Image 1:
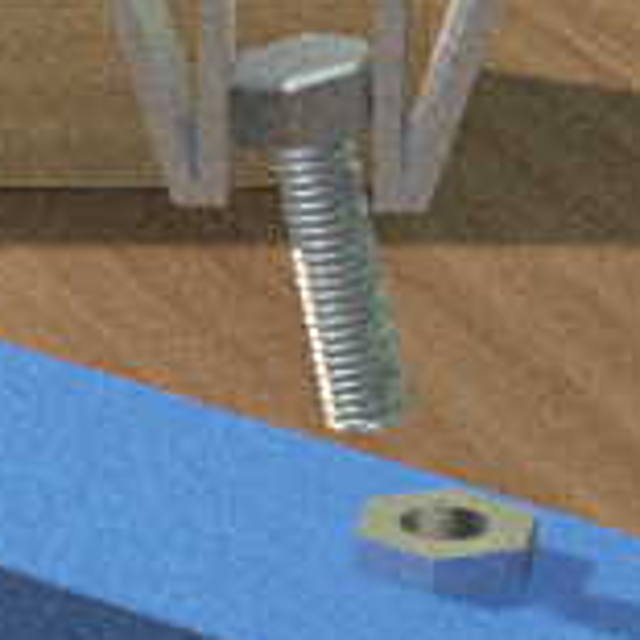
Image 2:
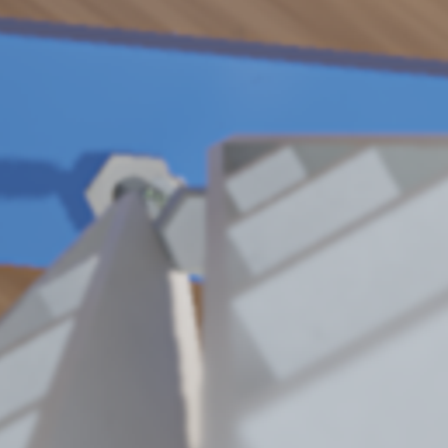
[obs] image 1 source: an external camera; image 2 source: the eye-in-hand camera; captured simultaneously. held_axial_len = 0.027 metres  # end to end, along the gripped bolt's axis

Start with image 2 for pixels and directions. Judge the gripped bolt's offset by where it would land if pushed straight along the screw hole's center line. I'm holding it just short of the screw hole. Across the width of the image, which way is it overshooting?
To the right.

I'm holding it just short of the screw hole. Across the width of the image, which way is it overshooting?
To the right.

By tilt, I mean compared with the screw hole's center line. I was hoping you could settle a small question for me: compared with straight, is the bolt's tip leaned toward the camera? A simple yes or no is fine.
No

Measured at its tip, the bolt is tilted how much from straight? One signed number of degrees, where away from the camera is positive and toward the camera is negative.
+7°

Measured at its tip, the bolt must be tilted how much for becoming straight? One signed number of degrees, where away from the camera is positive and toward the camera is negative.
-7°

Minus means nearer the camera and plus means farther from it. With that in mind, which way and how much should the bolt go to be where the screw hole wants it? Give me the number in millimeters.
+3.0 mm

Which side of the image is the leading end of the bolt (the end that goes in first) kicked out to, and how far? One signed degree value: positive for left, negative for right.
9°

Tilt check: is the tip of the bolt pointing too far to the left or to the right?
left
